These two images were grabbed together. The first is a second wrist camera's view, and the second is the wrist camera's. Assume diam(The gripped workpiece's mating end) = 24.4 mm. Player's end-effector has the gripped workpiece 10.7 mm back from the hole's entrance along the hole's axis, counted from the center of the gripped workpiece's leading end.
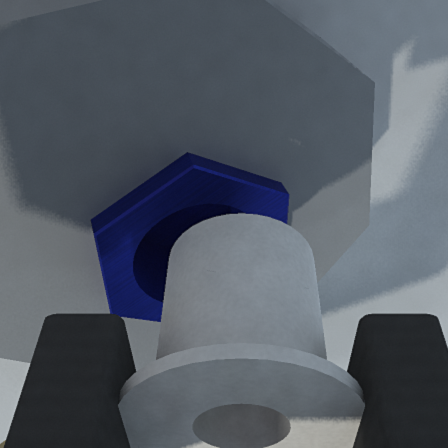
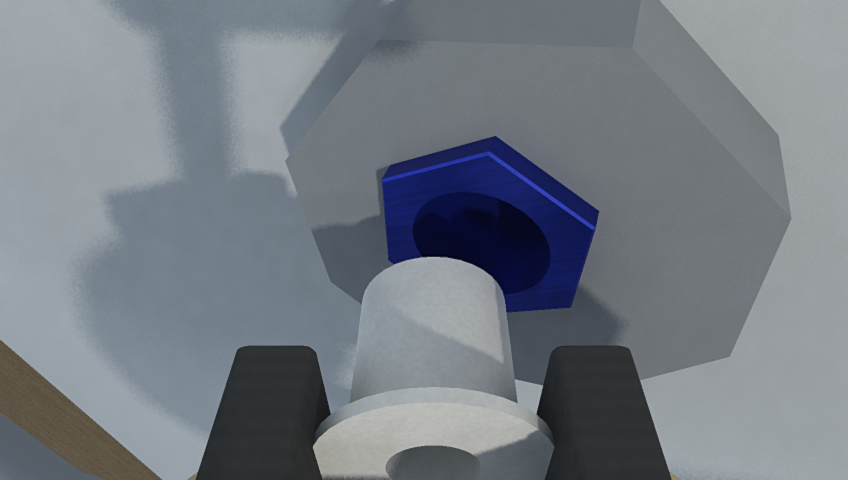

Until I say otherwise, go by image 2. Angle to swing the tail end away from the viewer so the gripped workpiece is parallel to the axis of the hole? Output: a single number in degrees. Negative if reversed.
+8
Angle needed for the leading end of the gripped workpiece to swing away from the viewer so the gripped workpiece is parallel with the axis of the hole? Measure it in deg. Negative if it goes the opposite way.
-8
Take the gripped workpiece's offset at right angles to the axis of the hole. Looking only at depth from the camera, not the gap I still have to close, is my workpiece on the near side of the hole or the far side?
It's on the far side.
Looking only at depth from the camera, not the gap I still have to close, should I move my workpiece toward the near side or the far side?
Toward the near side.
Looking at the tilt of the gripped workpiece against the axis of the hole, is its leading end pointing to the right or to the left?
left
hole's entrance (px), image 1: (199, 257)
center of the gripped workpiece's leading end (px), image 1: (241, 266)
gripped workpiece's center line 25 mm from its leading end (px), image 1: (241, 405)
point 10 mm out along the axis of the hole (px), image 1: (214, 294)
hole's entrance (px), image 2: (479, 247)
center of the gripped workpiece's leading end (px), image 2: (433, 307)
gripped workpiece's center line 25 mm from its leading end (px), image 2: (433, 446)
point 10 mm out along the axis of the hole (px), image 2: (463, 290)
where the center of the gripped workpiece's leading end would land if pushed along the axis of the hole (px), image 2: (452, 263)
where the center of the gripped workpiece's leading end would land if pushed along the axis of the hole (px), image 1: (223, 227)
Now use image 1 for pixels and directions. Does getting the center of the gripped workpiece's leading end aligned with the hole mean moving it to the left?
yes
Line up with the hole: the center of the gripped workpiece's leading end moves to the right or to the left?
left
